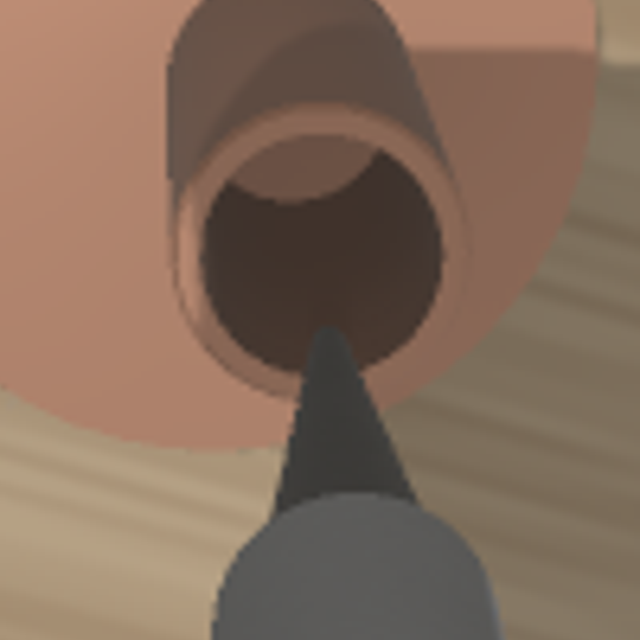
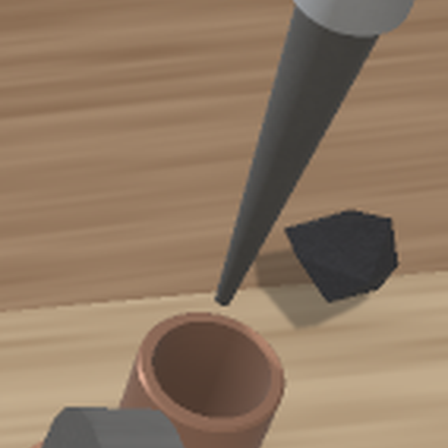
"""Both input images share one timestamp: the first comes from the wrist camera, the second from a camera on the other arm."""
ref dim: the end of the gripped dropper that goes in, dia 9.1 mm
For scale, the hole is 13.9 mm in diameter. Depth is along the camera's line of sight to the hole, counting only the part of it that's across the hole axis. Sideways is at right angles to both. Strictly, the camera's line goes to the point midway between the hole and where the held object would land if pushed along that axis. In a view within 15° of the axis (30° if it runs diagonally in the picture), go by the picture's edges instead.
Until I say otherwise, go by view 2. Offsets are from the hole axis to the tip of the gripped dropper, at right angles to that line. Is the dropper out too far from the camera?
Yes
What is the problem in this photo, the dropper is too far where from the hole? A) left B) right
A
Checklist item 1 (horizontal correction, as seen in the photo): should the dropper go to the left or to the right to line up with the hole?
Right
